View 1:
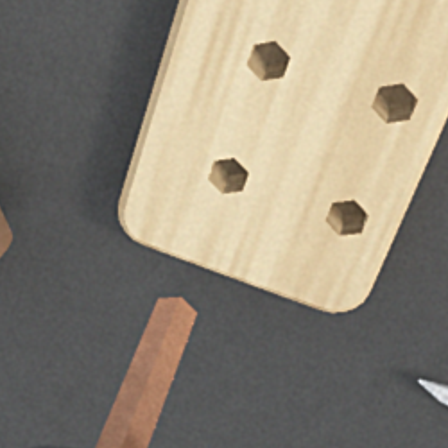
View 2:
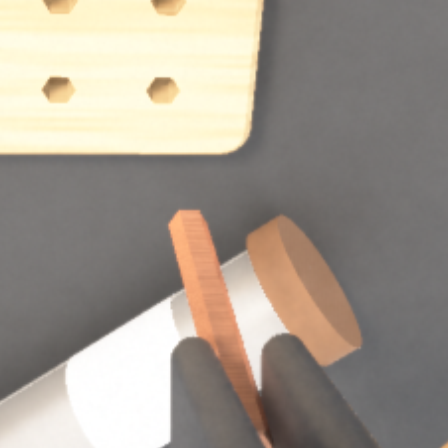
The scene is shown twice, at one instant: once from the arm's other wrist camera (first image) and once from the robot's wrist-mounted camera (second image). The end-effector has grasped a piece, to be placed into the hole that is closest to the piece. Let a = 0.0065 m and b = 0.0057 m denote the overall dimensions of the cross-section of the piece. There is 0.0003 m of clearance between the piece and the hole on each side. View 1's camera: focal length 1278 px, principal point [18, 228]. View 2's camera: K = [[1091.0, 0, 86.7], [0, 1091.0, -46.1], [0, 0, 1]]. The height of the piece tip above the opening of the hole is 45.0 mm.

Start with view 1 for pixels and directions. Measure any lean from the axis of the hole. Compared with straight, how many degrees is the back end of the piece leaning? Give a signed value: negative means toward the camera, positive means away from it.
+3.5°

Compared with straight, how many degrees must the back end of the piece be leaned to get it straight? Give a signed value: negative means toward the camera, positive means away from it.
-3.5°

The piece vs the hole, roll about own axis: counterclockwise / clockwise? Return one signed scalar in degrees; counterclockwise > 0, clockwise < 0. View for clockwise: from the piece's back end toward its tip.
-0.4

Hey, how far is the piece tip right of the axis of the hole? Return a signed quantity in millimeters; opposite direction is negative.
1.0
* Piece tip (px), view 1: [175, 313]
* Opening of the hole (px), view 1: [228, 176]
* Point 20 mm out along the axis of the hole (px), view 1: [204, 229]
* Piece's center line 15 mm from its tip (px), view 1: [149, 377]
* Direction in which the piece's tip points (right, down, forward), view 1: [0.32, -0.51, 0.80]
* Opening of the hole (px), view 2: [163, 90]
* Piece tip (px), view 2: [187, 222]
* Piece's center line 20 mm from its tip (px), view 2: [209, 302]
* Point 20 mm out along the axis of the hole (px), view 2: [172, 144]
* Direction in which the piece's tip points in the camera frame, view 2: [-0.09, -0.38, 0.92]
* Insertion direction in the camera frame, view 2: [-0.03, -0.40, 0.92]
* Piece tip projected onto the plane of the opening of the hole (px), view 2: [163, 86]
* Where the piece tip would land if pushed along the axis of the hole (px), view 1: [233, 178]
